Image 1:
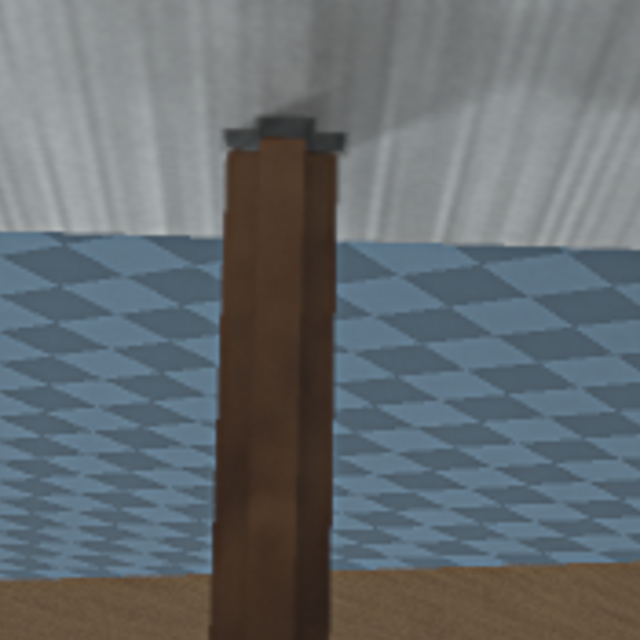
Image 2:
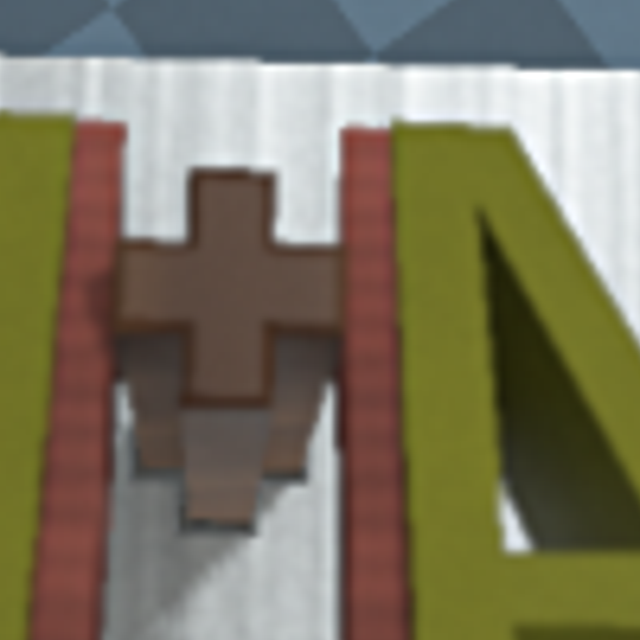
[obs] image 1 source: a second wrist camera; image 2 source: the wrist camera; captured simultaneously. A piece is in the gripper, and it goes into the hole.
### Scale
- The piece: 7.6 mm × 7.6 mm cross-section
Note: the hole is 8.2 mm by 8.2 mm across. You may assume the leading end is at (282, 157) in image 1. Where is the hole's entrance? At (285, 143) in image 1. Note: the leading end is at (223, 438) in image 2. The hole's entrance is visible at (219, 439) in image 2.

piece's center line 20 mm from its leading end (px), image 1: (274, 441)
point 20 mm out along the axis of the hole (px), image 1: (277, 425)
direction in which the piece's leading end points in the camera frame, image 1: [0.02, -0.96, 0.29]
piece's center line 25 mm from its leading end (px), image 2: (225, 388)
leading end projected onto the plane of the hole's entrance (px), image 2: (223, 439)
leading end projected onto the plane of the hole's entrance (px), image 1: (282, 143)
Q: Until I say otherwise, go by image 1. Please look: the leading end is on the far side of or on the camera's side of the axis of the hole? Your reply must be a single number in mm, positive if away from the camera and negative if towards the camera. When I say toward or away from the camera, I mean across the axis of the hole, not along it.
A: 0.0
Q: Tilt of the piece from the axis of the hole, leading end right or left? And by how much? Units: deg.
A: 0 degrees
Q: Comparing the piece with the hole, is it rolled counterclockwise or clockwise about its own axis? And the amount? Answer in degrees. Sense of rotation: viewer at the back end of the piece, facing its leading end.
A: 0 degrees
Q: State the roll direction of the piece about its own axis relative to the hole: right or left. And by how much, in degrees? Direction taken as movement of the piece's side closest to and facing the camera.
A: 0 degrees
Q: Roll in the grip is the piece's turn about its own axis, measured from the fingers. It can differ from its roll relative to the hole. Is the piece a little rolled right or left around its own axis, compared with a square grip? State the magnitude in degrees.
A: 0 degrees
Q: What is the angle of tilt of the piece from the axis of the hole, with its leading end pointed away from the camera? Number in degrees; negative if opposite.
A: 0
